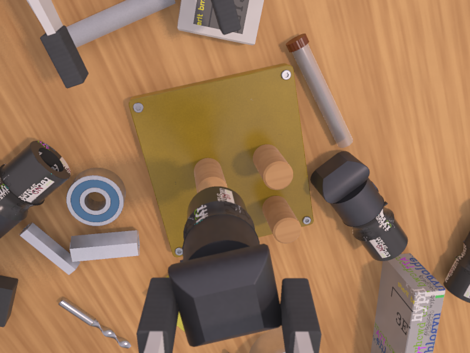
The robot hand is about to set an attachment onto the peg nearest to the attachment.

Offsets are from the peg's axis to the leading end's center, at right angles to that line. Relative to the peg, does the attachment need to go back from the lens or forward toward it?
Back from the lens, 2.8 mm.
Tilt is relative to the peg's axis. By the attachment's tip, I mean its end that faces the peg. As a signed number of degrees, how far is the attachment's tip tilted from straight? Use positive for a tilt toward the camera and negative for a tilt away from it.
-5°
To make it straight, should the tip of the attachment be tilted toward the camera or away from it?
The tip should be tilted 5° toward the camera.
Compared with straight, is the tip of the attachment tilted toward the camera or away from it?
The tip is tilted 5° away from the camera.
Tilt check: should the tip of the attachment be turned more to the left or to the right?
left
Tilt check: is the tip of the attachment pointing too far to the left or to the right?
right
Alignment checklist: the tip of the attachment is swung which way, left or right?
right
